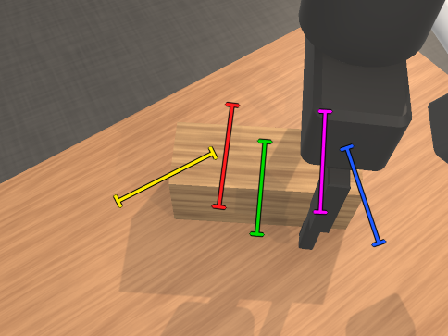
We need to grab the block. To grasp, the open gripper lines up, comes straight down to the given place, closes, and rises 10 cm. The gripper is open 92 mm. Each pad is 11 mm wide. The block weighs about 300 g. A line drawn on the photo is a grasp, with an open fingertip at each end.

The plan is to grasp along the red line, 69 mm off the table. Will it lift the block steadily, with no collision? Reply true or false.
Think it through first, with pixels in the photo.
Open fingertips: [218, 206] and [232, 104]
Way in: clear.
Between the pads: nothing. They close 10 mm short of it.
Answer: false
